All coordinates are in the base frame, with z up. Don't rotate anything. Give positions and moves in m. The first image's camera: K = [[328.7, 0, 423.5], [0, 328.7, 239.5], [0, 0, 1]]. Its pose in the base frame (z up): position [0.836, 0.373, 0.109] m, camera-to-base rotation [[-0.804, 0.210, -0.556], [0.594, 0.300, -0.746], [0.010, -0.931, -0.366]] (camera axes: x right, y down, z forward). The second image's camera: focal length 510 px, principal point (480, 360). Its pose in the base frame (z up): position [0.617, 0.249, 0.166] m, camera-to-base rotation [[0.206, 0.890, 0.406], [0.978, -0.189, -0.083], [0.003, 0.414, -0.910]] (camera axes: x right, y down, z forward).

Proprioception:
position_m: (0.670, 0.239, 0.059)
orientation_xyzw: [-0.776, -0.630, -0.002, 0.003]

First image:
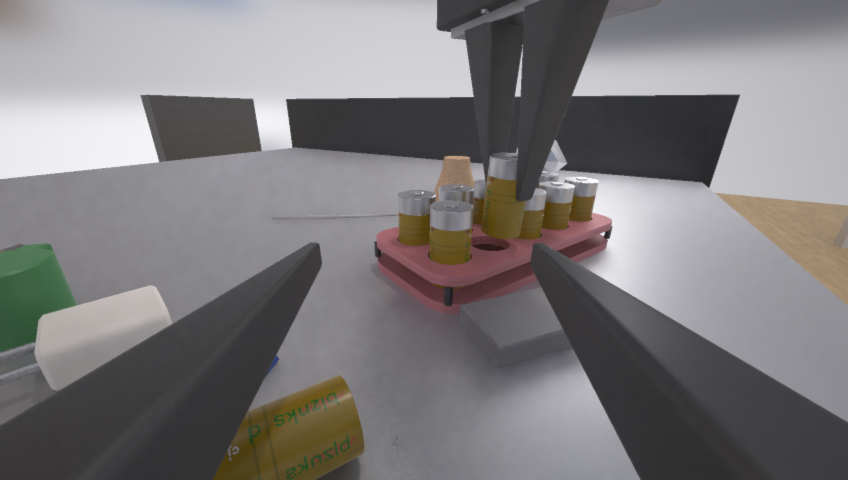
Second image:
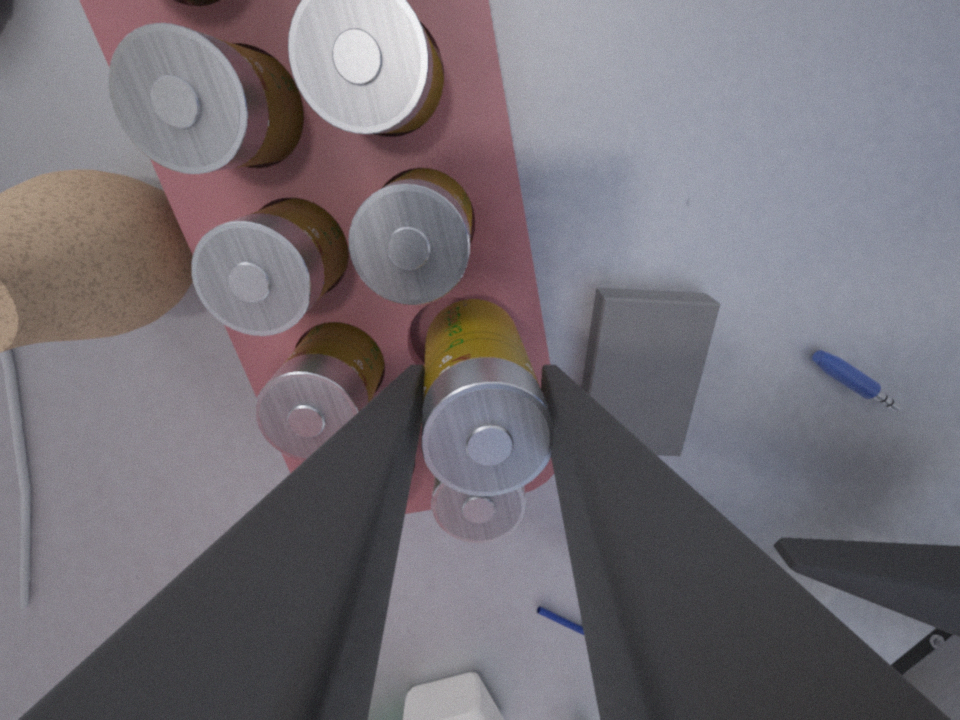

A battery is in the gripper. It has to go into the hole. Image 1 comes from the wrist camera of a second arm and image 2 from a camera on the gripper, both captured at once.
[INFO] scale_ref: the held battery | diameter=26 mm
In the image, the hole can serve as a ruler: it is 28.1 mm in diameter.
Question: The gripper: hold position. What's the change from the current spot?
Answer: (0.000, 0.000, 0.000)

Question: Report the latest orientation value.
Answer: [-0.776, -0.630, -0.002, 0.003]
